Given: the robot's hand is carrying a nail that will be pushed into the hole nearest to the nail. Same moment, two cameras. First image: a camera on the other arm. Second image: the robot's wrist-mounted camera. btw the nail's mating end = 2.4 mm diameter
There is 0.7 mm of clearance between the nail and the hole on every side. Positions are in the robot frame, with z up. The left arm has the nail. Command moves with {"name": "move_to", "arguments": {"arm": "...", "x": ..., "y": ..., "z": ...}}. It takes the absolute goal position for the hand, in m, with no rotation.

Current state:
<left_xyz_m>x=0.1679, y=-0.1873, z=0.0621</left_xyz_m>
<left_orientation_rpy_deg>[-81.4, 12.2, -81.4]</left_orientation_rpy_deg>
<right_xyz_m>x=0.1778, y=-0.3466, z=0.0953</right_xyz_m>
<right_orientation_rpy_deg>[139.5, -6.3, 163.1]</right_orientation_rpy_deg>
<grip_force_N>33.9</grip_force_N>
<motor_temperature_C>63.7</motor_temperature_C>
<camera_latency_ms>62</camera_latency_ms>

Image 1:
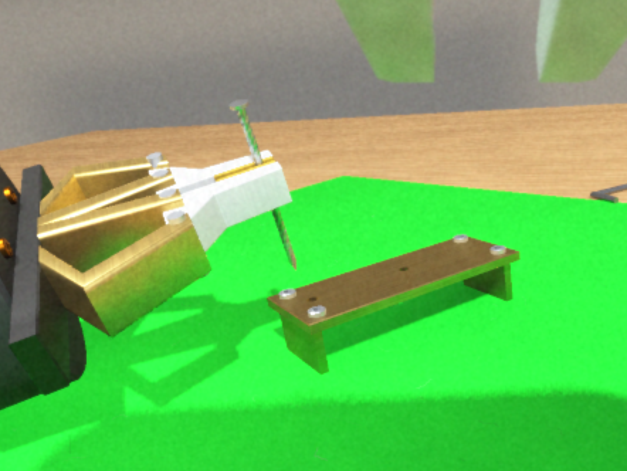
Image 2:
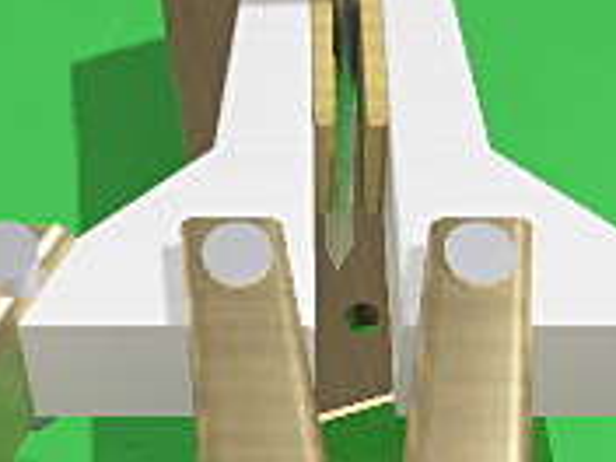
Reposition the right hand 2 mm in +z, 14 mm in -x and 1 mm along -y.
{"name": "move_to", "arguments": {"arm": "right", "x": 0.1638, "y": -0.3476, "z": 0.0973}}
